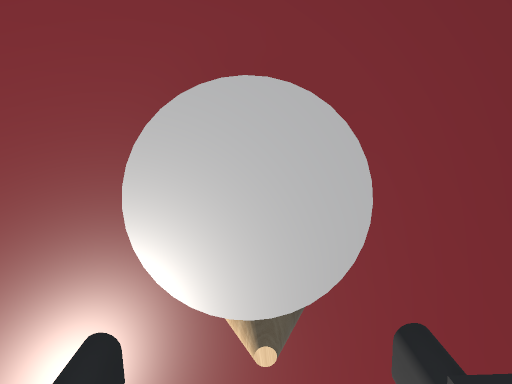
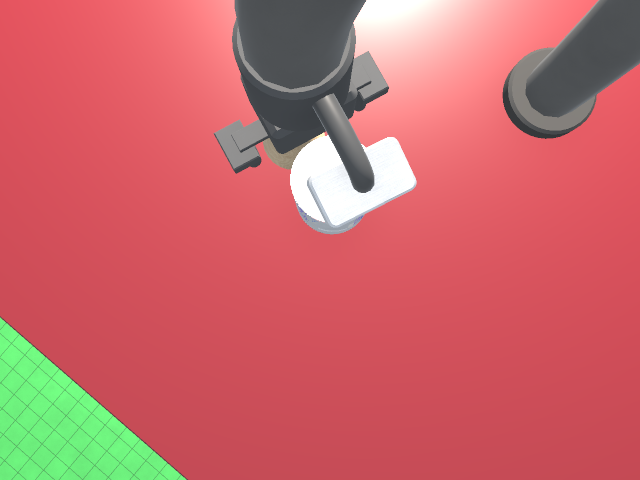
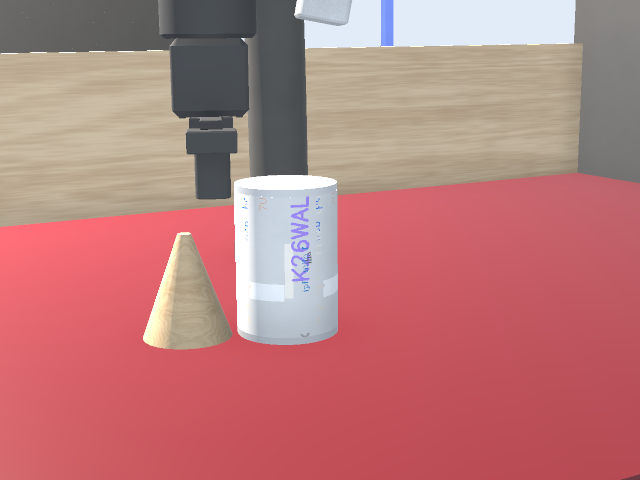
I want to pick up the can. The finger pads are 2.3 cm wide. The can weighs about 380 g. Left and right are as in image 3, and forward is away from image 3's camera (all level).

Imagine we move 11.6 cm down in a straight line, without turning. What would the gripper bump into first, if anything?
The can
